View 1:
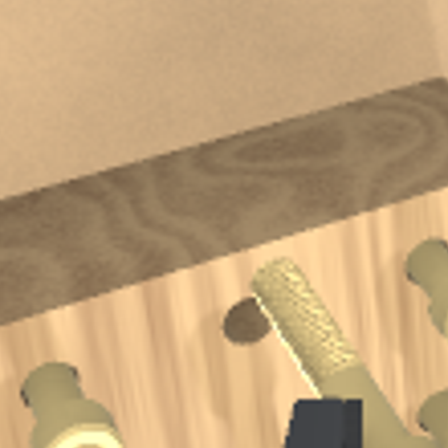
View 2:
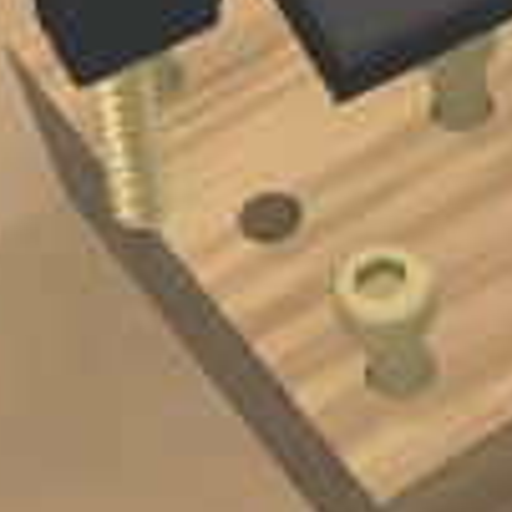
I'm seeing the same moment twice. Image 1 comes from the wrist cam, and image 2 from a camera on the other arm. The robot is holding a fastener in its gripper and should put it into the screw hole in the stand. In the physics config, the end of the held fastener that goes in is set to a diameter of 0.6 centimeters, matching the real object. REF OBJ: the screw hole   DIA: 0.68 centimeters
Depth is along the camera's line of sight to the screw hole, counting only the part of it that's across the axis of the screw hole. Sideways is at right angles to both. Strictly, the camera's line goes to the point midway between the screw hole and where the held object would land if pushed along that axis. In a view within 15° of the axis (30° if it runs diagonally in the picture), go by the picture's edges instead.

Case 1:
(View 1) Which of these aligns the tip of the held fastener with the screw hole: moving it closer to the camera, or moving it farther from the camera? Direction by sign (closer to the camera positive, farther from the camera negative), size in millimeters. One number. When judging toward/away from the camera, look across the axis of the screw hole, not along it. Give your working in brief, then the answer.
View 1: leading end at (274, 277), screw hole at (249, 321)
View 2: leading end at (142, 209), screw hole at (270, 217)
Let g be the gap along the axis, d the offset away from view 1's camera, and s the offset to the right in view 1
s ≈ 5.2 mm
In view 1 it looks -2.6 mm out along the axis: 0.62 g + 0.79 d - 0.02 s = -2.6
In view 2 it looks -11.7 mm across the axis (right is positive): 0.75 d - 0.66 s = -11.7
Solving: g = 10.0 mm, d = -11.0 mm
Final answer: -11.0

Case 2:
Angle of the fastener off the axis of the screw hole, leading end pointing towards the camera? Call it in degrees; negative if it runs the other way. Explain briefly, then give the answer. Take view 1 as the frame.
Leading end at (274, 277)
20 mm back along its center line: (348, 391)
If it were straight, that would be at (341, 372)
The difference has a component of 21.3 px farther from the camera
At about 7.16 px/mm, that's 21.3 / 7.16 = 3.0 mm
Its tail end leans asin(3.0 / 20) = 9° that way, so its leading end points closer to the camera
Final answer: 9
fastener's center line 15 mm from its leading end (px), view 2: (124, 93)
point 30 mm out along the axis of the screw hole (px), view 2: (213, 13)
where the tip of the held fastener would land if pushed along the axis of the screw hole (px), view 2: (164, 270)
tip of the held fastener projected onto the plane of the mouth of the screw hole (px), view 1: (244, 235)

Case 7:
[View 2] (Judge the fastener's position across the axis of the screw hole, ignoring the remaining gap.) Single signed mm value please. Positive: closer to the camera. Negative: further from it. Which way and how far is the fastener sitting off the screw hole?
2.8

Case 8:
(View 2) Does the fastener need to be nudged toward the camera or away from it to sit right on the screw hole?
Away from it
